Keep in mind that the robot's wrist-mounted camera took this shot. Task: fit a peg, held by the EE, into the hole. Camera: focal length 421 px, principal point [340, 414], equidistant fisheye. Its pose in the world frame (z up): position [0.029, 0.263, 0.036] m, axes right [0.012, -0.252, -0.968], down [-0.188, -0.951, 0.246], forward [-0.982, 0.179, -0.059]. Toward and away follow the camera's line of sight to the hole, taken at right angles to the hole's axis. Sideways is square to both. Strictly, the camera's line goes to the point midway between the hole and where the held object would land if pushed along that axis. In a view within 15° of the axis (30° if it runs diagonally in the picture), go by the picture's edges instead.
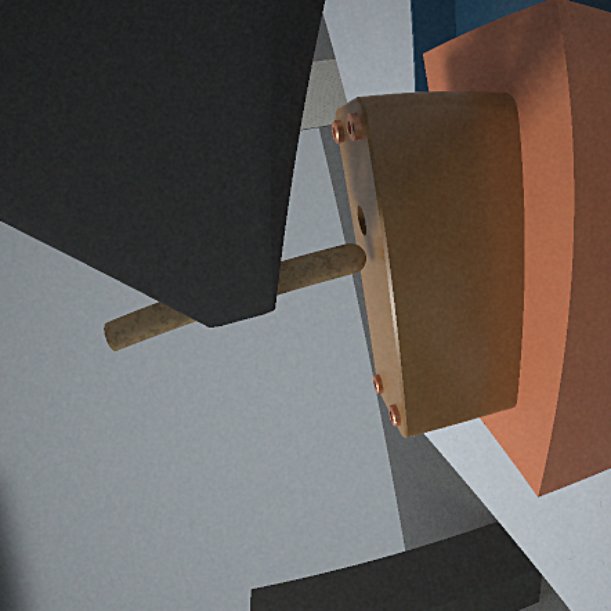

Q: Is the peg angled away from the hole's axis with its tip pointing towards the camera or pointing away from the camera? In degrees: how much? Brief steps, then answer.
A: If it were straight, the peg would be seen about 78° from end-on
It's seen about 77° from end-on
Its back end leans 78 - 77 = 1° towards the camera, so its tip points away from the camera
So: away, 1°

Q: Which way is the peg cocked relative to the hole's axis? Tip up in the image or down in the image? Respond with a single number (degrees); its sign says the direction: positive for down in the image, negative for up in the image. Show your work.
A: Tip at [365, 255]
50 mm back along its center line: [134, 327]
If it were straight, that would be at [134, 316]
The difference has a component of 10.4 px down in the image
At about 4.69 px/mm, that's 10.4 / 4.69 = 2.2 mm
Its back end leans asin(2.2 / 50) = 3° that way, so its tip points up in the image
So: -3

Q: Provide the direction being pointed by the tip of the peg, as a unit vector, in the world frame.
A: [0.00, 0.05, -1.00]
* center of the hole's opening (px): [361, 220]
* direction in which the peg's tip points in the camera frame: [0.95, -0.30, 0.07]
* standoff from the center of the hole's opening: 1.2 mm
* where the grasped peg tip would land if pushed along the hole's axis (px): [371, 253]
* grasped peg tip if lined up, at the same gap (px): [356, 221]
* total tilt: 3°
